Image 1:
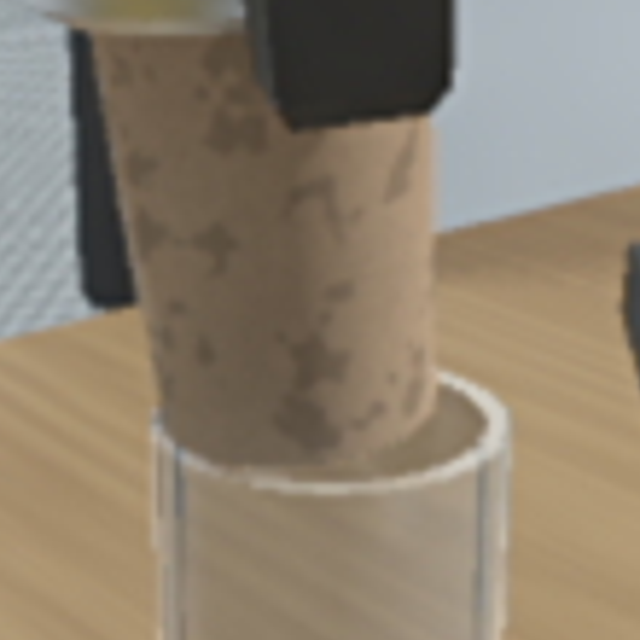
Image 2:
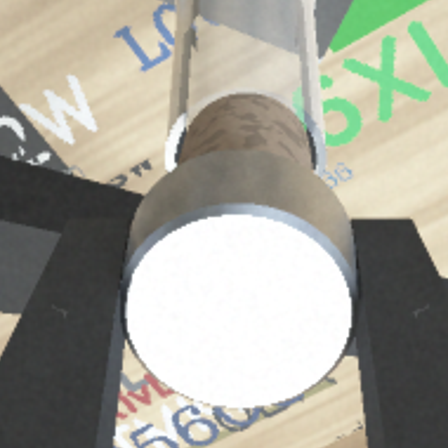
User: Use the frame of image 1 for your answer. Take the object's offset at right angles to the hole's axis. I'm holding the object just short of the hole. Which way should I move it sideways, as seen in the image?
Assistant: Right.
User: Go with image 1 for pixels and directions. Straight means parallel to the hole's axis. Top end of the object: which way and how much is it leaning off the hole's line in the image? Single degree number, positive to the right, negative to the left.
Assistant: -5.0°
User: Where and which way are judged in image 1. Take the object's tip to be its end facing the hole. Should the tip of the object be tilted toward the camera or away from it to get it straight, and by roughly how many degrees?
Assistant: Toward the camera, 2.4°
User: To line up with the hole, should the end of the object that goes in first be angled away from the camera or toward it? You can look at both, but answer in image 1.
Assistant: toward
